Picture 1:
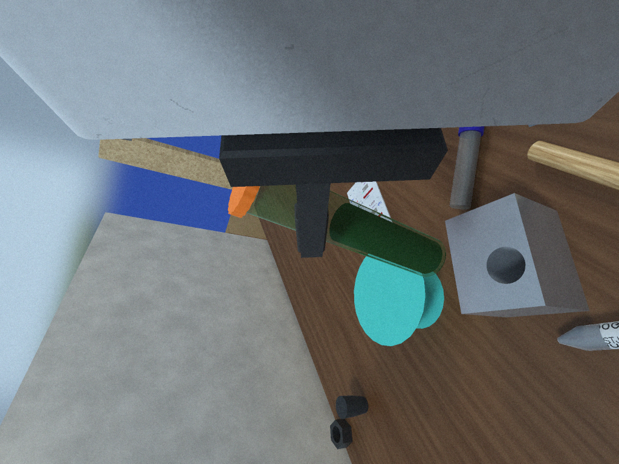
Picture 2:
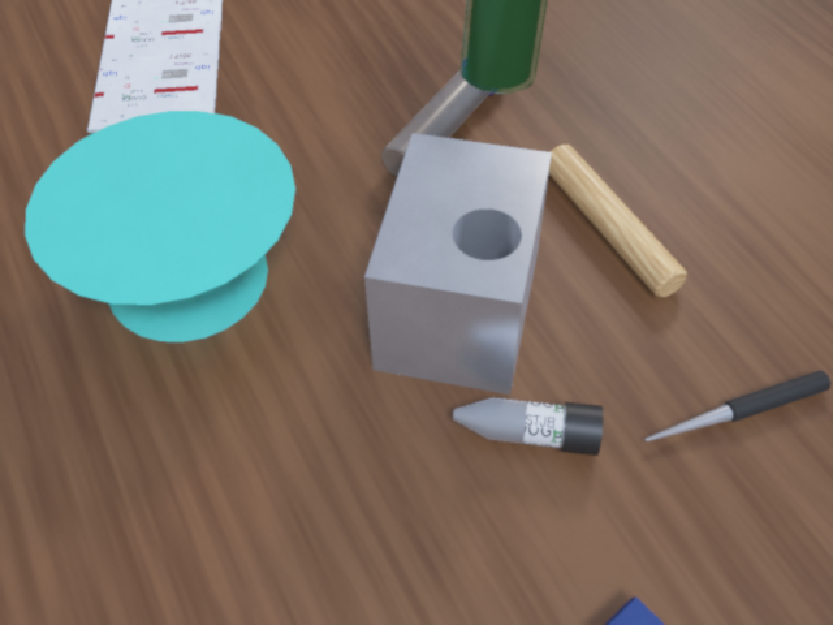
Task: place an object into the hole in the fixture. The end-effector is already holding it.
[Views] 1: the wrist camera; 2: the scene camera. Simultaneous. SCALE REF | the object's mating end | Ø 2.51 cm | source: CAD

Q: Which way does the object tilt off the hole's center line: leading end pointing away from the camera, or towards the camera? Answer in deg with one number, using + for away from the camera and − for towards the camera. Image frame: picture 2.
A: -8
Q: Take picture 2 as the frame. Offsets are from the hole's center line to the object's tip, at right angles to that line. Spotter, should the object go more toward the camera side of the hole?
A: No
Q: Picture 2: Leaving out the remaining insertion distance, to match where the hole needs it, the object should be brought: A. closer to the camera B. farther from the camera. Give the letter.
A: B
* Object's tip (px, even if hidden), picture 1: (429, 257)
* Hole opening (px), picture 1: (504, 265)
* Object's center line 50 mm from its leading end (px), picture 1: (368, 232)
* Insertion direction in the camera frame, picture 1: [0.87, 0.17, 0.46]
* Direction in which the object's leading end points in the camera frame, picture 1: [0.85, 0.31, 0.43]
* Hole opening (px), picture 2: (487, 234)
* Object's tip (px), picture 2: (497, 75)
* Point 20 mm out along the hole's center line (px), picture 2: (489, 199)
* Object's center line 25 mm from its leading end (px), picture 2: (506, 4)
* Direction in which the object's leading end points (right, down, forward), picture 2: [-0.05, 0.70, 0.71]
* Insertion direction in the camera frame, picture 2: [0.01, 0.60, 0.80]
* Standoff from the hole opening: 85.5 mm
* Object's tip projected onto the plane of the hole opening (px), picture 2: (485, 245)
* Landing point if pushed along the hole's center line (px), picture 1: (507, 272)
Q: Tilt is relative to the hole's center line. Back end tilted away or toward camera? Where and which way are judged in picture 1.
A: away
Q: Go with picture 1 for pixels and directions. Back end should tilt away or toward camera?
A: toward
